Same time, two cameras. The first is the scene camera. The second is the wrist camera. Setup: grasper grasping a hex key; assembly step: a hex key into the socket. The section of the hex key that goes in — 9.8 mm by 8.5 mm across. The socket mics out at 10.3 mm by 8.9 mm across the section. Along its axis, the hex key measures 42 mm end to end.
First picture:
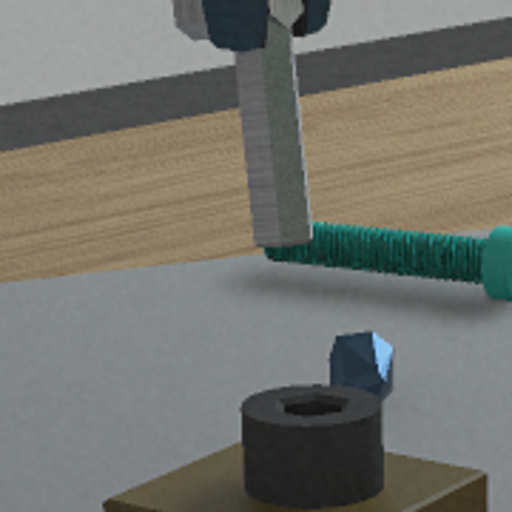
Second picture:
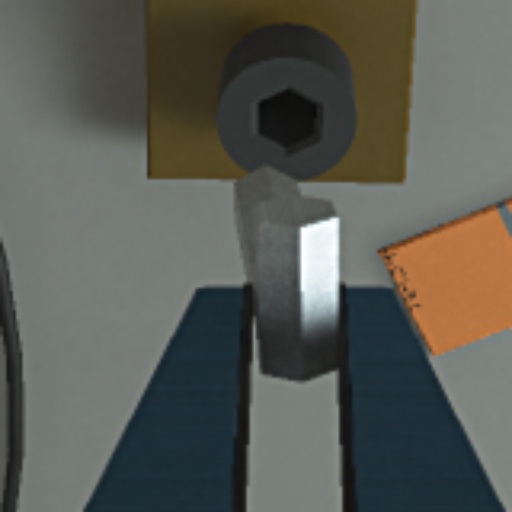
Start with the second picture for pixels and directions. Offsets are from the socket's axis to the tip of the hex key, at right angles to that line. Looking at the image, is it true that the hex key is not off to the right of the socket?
Yes
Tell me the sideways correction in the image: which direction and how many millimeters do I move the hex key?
Right, 3 mm
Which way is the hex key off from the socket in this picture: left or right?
left
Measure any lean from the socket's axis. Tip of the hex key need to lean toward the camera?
Yes
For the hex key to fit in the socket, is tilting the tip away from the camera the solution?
No
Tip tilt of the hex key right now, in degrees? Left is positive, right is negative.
+6°
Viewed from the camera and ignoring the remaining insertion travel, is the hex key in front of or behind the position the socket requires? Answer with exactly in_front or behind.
in_front
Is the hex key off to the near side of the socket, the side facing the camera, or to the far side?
near
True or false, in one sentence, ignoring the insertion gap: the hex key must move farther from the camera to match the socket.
True, it must move farther from the camera.
